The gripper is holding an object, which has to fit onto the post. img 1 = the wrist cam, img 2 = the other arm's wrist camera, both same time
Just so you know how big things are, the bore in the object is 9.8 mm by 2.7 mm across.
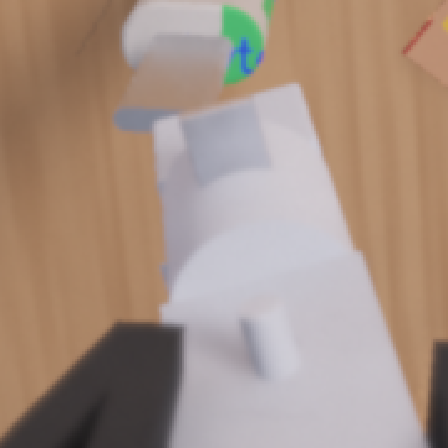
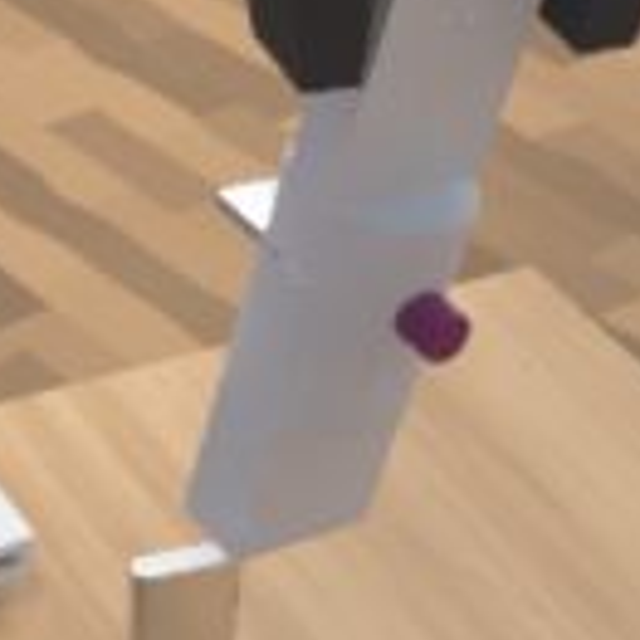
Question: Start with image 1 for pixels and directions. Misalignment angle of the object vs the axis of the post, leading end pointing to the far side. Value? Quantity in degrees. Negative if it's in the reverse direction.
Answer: -2
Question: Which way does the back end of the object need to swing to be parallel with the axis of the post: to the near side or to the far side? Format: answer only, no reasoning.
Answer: Near side
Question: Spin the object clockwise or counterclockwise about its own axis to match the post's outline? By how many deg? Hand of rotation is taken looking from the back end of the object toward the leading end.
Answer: Clockwise, 17°
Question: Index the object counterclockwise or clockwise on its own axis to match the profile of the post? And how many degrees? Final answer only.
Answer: Clockwise, 17°
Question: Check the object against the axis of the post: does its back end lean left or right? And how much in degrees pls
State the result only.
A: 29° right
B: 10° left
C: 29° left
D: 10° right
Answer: D
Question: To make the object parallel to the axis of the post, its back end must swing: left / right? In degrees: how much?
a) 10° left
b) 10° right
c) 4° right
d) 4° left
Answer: a
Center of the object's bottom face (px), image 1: (234, 135)
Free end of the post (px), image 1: (161, 121)
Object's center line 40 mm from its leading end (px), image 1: (278, 352)
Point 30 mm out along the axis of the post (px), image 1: (116, 236)
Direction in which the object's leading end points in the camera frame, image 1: [-0.11, -0.39, 0.91]
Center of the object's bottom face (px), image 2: (274, 516)
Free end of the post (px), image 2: (187, 559)
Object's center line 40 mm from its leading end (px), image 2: (407, 101)
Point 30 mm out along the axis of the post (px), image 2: (208, 248)
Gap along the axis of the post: 2.8 mm
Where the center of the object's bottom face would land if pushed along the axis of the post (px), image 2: (271, 543)
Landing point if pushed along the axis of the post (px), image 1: (237, 126)
